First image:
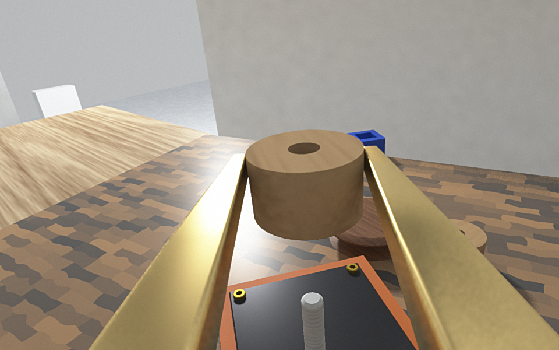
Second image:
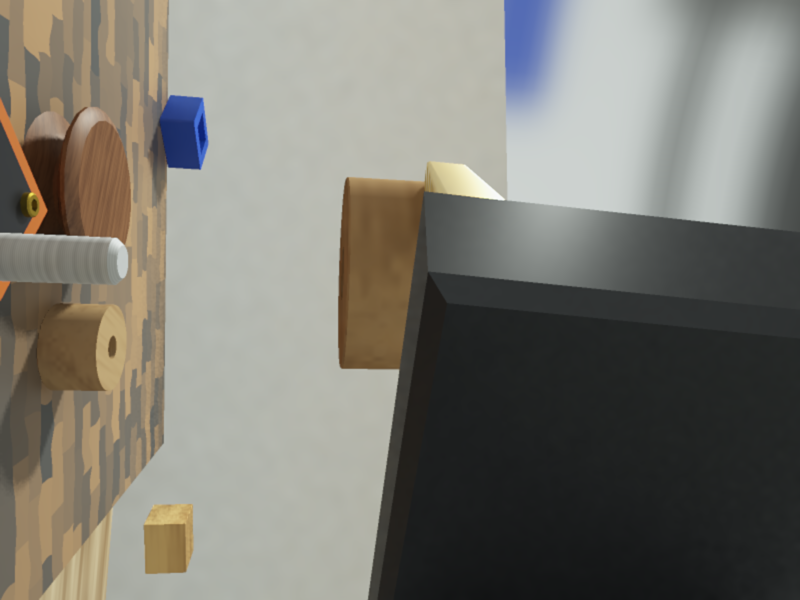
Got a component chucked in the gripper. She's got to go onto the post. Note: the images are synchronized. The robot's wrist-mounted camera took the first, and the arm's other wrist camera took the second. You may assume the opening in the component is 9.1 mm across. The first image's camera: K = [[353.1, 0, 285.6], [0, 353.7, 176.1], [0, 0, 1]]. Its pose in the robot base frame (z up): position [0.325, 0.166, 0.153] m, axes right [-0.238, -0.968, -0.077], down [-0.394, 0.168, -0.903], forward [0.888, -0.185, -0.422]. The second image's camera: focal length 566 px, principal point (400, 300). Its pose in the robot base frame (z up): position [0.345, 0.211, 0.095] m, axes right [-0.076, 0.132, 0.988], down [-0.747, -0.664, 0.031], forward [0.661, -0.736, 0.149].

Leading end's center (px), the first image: (307, 209)
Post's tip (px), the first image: (312, 297)
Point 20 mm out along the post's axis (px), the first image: (309, 250)
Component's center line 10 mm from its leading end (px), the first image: (305, 178)
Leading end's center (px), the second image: (342, 273)
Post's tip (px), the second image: (122, 261)
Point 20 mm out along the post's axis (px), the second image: (249, 266)
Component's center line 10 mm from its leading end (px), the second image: (400, 275)
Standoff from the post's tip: 36 mm
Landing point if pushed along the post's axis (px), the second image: (122, 265)
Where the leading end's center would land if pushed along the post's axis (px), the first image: (313, 299)
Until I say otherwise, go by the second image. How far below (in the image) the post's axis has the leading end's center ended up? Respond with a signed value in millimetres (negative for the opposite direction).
1
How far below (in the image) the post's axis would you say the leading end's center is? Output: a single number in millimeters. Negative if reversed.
1
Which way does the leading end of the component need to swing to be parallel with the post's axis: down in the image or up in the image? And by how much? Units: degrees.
0.2 degrees up
